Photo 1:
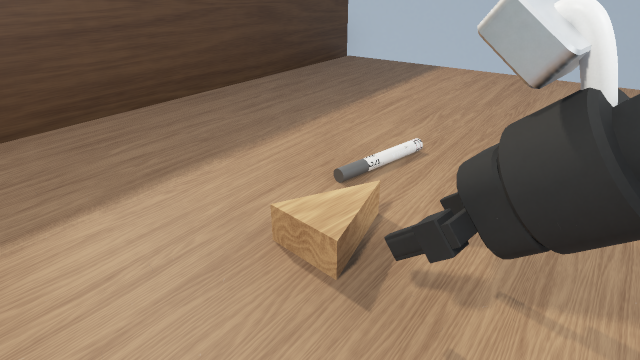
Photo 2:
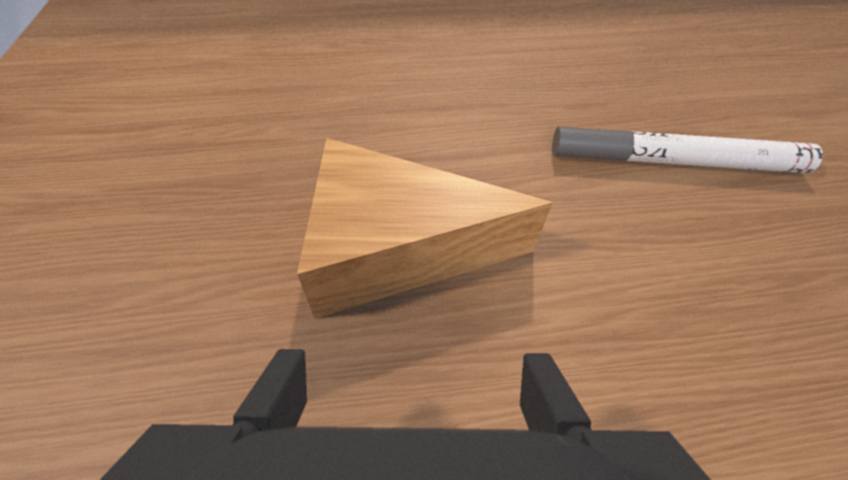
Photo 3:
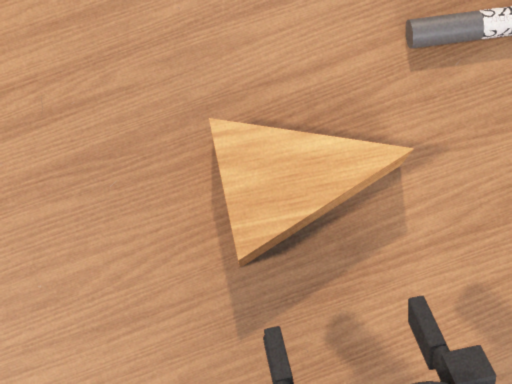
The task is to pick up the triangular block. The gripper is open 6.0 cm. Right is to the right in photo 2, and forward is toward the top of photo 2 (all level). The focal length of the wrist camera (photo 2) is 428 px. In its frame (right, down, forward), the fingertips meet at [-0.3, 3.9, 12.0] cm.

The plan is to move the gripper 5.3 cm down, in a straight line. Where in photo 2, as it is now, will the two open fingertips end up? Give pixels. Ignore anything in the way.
[333, 425] and [492, 427]

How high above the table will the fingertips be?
-0.7 cm

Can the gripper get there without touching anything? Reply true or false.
false

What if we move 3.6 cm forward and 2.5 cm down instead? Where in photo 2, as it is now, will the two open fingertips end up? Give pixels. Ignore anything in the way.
[335, 304] and [494, 307]

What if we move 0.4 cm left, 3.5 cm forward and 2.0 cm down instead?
[320, 301] and [484, 304]

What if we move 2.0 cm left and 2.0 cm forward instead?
[251, 309] and [447, 313]
